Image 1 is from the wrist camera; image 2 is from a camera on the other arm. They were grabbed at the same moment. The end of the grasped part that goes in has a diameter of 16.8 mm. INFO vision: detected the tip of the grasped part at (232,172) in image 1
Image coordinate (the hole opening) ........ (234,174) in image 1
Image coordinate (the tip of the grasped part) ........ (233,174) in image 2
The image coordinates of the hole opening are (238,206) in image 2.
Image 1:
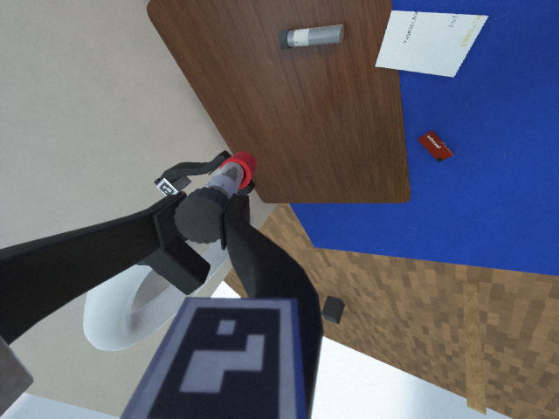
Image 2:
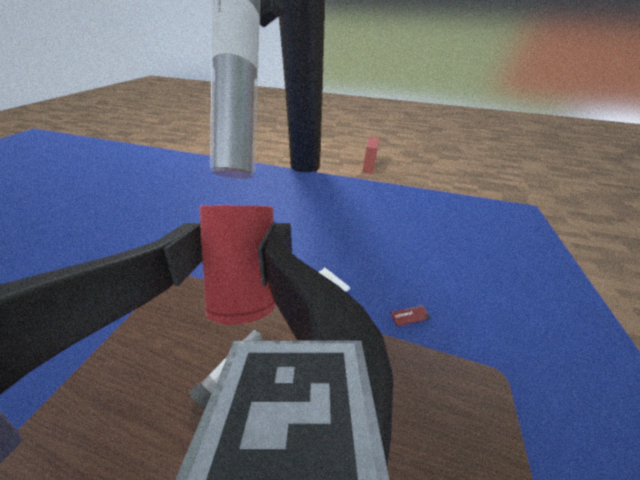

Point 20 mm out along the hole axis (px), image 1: (229,181)
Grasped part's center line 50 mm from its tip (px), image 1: (218,195)
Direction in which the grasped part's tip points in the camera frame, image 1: [-0.06, -0.40, 0.91]
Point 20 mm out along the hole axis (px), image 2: (236,152)
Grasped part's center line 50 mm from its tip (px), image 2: (236,42)
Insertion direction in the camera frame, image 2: [0.00, 0.99, 0.11]
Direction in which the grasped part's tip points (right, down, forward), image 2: [-0.04, 1.00, 0.06]
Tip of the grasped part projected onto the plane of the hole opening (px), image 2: (234,206)
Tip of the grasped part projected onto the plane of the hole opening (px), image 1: (236,169)

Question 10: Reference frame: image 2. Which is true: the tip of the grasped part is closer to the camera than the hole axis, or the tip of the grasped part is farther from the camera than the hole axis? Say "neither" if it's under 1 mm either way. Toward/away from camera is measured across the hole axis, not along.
Farther

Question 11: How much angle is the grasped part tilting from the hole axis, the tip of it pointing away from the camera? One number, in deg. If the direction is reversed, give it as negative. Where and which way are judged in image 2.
-2

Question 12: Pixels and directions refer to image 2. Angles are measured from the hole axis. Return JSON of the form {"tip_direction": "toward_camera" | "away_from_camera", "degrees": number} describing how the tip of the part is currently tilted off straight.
{"tip_direction": "toward_camera", "degrees": 2}

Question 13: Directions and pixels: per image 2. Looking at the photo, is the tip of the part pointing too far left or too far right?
It's pointing too far left.

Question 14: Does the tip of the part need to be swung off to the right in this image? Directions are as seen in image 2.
Yes.
